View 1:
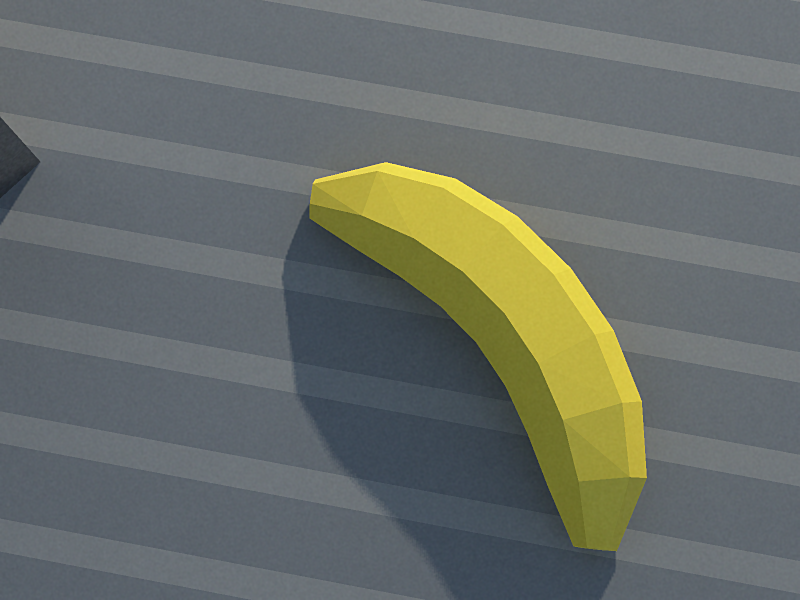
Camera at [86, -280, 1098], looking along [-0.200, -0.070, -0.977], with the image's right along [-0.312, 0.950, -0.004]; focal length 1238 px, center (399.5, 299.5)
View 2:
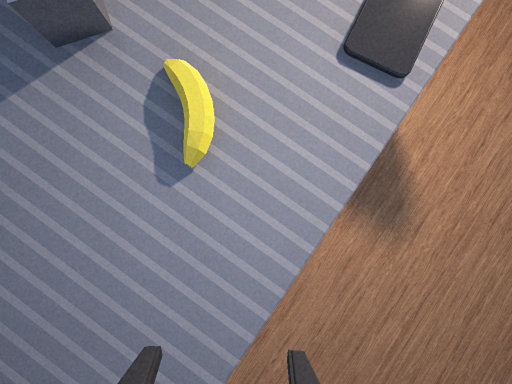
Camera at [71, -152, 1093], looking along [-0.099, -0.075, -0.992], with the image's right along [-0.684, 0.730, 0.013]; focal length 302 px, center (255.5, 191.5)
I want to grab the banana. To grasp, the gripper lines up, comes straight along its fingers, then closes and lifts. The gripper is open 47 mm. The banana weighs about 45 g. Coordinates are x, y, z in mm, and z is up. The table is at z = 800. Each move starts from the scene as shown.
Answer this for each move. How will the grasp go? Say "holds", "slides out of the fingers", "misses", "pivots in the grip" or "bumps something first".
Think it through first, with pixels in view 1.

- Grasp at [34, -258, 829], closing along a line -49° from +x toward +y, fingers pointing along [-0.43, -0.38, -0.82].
Open fingertips: [475, 408] and [669, 325]
Their height above the table: 29 mm
Way in: clear.
Between the pads: nothing. They close 4 mm short of it.
Answer: misses

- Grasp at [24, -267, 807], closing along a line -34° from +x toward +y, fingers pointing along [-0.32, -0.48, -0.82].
Open fingertips: [460, 392] and [612, 272]
Their height above the table: 7 mm
Way in: clear.
The fingers overlap it by 23 mm from their tips.
Width at the pads: 29 mm
Once gripped, the pads press on it head-on.
Weight: about 45 g
Center of mass: [507, 319]
The pads can hold that.
Answer: holds

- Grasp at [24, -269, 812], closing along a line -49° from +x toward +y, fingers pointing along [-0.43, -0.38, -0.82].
Open fingertips: [442, 364] and [625, 287]
Their height above the table: 12 mm
Way in: clear.
The fingers overlap it by 17 mm from their tips.
Width at the pads: 29 mm
Once gripped, the pads press on it about 15° from head-on.
Weight: about 45 g
Center of mass: [507, 319]
The pads can hold that.
Answer: holds

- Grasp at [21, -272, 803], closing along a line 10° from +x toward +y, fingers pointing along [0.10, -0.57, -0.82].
Open fingertips: [507, 414] and [532, 226]
Their height above the table: 3 mm
Way in: a finger hits the banana at [588, 416].
Answer: bumps something first

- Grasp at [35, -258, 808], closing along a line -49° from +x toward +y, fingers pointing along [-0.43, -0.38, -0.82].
Open fingertips: [468, 424] and [649, 346]
Their height above the table: 8 mm
Way in: clear.
The fingers overlap it by 21 mm from their tips.
Width at the pads: 27 mm
Once gripped, the pads press on it head-on.
Weight: about 45 g
Center of mass: [507, 319]
The pads can hold that.
Answer: holds
